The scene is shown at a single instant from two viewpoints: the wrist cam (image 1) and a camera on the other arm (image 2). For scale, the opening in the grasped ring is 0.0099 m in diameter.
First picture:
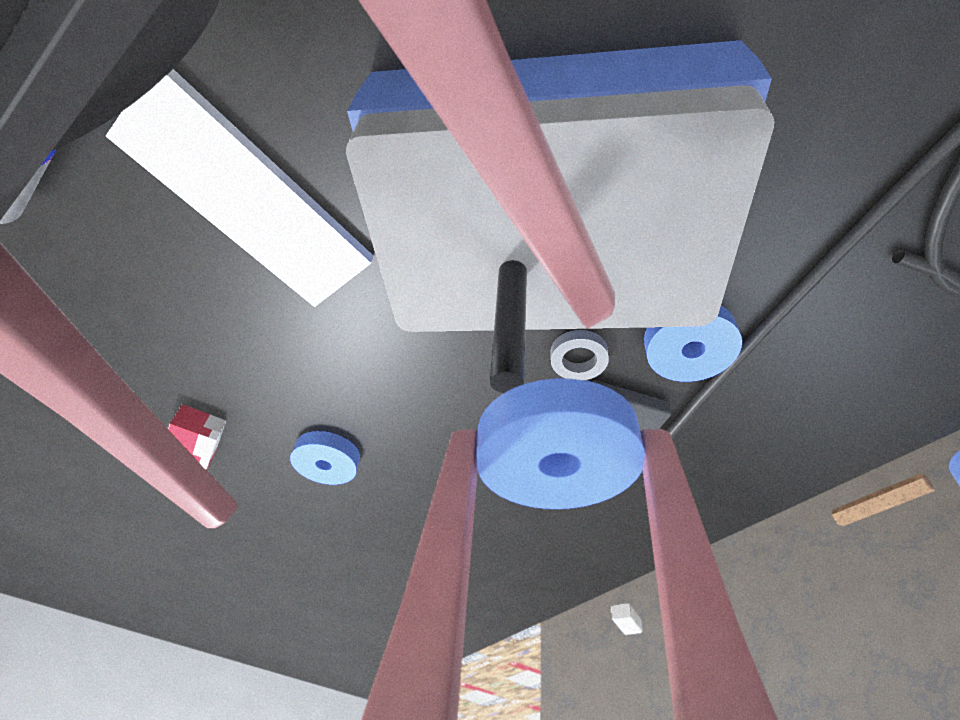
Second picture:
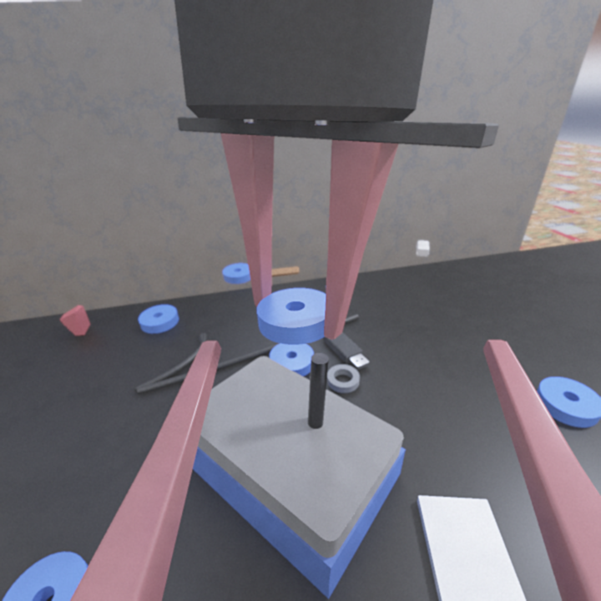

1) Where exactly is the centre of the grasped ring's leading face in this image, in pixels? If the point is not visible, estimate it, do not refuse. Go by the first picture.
(556, 431)
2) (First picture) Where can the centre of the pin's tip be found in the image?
(506, 383)
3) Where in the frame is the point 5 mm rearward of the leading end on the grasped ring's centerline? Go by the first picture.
(558, 448)
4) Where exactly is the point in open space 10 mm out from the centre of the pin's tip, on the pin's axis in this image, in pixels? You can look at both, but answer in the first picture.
(505, 412)
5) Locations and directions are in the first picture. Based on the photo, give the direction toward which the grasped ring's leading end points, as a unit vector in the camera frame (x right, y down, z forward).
[0.04, -0.71, 0.71]
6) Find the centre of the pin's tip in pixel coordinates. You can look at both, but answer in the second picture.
(319, 358)
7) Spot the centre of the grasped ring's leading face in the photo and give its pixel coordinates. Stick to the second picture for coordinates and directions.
(296, 322)
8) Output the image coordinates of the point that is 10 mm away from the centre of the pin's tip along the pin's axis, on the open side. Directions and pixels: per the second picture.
(320, 342)
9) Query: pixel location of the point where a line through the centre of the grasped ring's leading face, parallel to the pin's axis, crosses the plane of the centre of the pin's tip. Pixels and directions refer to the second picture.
(295, 351)
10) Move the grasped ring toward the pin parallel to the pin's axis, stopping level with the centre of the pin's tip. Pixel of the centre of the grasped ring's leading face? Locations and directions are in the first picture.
(555, 373)
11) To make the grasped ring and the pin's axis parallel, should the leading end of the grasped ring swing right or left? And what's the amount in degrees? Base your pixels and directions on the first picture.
right, 3°
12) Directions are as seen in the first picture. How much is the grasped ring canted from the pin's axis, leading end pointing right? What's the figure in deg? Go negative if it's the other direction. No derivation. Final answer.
-3
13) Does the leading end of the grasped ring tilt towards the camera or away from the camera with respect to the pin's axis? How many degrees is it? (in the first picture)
away, 4°
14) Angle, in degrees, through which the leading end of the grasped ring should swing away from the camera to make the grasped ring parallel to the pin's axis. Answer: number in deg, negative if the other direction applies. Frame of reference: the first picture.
-4
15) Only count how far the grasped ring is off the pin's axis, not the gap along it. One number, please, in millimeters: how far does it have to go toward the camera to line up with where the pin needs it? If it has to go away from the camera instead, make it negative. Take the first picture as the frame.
-4.3 mm
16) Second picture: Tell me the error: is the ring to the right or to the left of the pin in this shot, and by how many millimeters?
To the left, 12.9 millimeters
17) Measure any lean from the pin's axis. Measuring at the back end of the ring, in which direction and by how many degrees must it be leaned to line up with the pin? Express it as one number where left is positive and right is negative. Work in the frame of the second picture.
-5°
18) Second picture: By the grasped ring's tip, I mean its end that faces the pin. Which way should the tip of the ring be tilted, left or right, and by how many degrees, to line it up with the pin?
Left, 5 degrees
